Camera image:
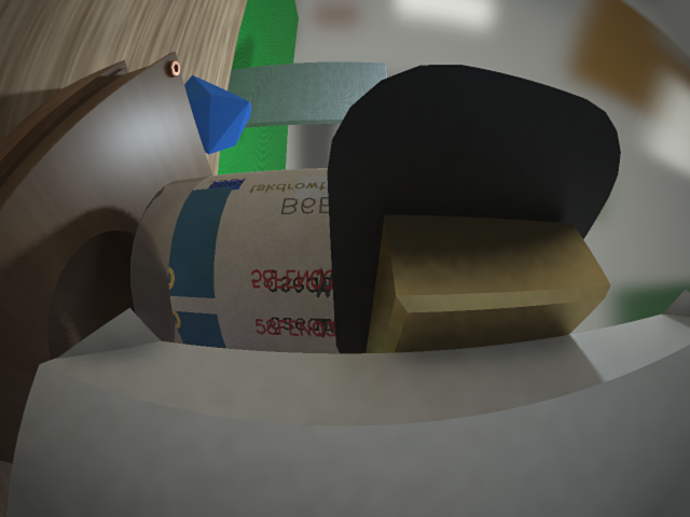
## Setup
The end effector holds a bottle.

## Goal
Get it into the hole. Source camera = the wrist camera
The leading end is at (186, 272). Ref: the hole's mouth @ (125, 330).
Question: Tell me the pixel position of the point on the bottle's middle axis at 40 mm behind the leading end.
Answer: (319, 274)

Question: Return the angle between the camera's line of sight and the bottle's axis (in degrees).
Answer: 57°

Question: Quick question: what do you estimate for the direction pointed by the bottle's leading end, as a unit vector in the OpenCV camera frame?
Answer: [-1.00, 0.00, 0.04]

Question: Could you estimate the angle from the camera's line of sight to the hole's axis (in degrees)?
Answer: 48°

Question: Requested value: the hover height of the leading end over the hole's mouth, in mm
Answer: 14.2 mm

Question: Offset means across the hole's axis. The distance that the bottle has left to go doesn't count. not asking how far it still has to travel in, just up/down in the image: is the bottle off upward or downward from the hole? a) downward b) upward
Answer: b

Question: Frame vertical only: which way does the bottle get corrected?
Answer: Toward the bottom

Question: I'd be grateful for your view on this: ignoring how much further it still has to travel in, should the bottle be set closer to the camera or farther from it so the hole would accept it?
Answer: closer

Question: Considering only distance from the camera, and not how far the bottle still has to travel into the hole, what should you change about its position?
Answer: Move it closer to the camera

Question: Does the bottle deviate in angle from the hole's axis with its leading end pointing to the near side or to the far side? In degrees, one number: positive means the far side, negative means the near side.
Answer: 2
